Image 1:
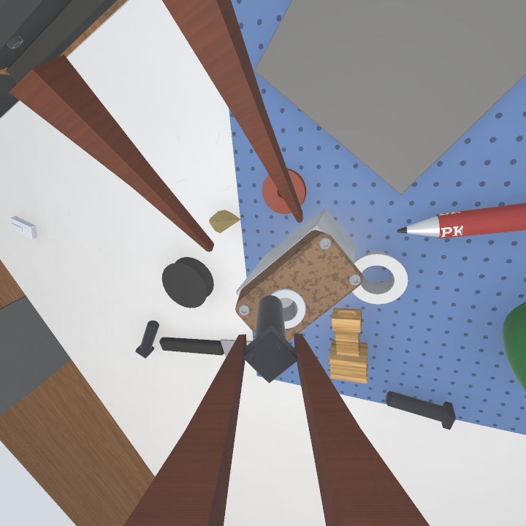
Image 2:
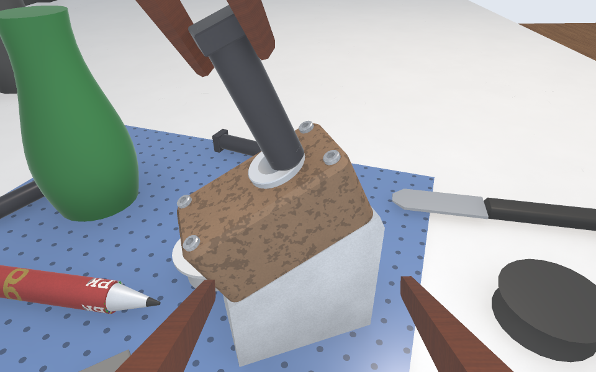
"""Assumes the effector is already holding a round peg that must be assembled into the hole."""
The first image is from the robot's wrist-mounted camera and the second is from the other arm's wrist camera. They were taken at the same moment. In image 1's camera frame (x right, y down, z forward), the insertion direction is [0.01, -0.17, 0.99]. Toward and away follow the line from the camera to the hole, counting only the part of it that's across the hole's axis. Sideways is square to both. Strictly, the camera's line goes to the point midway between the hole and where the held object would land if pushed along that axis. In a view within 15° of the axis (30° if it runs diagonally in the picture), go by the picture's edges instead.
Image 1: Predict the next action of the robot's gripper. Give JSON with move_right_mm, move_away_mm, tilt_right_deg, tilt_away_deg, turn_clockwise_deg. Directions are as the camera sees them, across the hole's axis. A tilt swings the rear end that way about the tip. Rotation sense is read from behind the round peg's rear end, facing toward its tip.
{"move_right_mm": 8.0, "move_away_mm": 3.7, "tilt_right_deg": 1, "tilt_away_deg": -4, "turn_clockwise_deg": 0}
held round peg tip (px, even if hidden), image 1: (270, 305)
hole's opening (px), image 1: (285, 309)
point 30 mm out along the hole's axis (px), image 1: (289, 330)
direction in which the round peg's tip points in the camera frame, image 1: [0.02, -0.23, 0.97]
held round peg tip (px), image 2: (289, 162)
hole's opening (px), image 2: (274, 161)
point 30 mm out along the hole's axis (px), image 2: (233, 97)
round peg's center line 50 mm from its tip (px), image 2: (220, 30)
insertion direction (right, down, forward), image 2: [0.41, 0.67, 0.62]
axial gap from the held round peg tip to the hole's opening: 1.3 mm
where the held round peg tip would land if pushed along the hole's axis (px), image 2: (290, 164)
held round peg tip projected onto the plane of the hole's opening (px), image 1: (270, 304)
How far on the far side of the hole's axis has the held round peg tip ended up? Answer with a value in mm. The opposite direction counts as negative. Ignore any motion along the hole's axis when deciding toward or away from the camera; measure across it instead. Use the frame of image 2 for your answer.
-7.5
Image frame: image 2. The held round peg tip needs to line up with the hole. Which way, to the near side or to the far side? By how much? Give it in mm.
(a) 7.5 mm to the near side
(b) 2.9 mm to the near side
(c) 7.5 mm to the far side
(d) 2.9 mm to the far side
c
